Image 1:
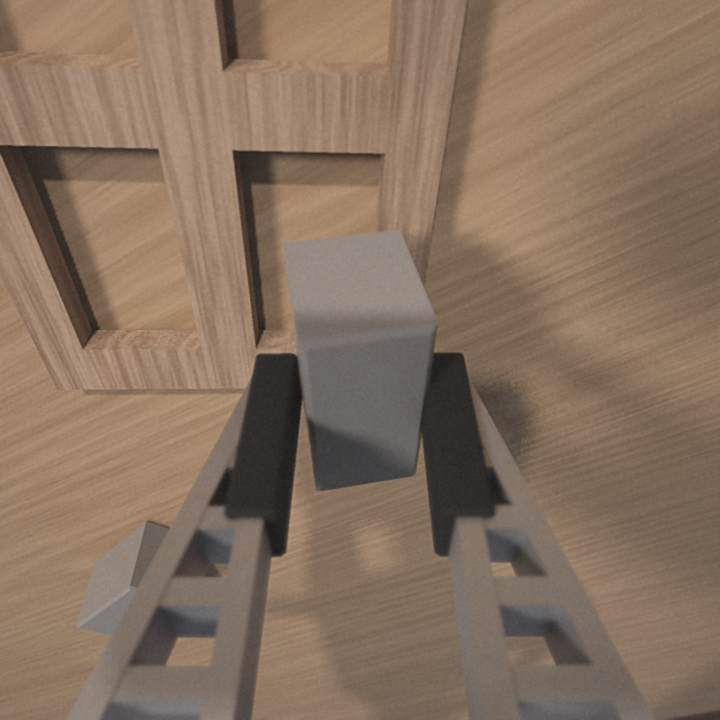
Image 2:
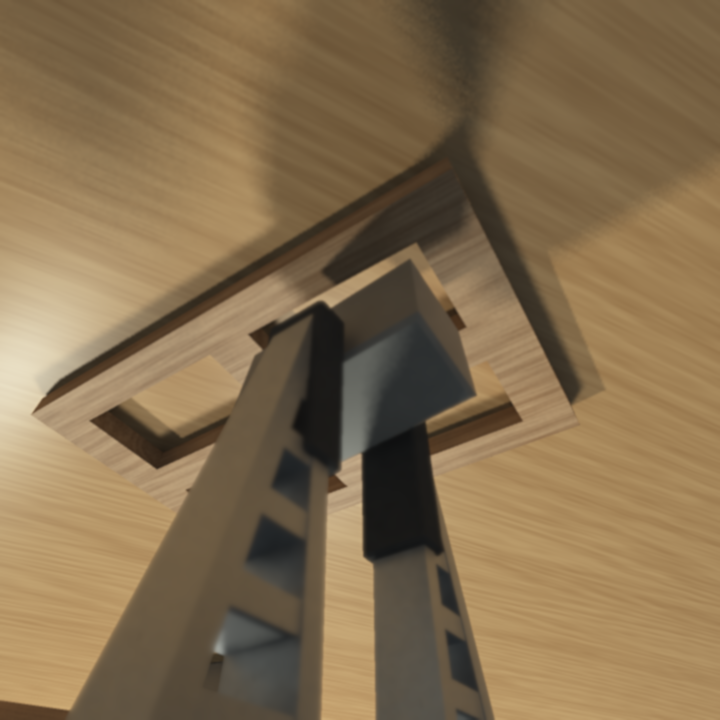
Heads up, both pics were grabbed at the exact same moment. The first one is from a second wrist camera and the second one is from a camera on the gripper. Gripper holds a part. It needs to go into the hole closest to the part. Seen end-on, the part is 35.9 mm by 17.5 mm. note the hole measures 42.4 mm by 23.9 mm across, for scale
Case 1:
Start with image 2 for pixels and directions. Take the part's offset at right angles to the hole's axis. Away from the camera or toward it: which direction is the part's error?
Toward the camera.
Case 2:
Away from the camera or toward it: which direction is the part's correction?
Away from the camera.
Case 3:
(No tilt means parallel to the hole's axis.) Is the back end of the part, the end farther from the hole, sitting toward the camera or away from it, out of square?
Toward the camera
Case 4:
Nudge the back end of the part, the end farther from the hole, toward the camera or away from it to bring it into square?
Away from it
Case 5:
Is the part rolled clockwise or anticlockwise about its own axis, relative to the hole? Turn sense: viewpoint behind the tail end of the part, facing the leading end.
anticlockwise
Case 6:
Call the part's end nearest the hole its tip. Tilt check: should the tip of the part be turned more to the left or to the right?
left
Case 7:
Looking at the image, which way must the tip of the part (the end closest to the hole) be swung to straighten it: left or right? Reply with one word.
left
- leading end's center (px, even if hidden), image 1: [343, 321]
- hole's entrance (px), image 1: [311, 265]
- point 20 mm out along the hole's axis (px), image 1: [309, 337]
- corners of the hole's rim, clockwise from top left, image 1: [232, 150], [385, 153], [369, 349], [256, 349]
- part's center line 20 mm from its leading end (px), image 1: [365, 412]
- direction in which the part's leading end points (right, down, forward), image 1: [-0.18, -0.72, 0.67]
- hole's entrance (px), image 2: [356, 330]
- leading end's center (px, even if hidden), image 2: [354, 341]
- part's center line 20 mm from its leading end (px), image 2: [349, 403]
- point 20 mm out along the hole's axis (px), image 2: [355, 393]
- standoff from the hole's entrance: 12.2 mm
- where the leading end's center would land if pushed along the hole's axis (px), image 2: [355, 306]
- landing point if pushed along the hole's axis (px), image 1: [342, 279]
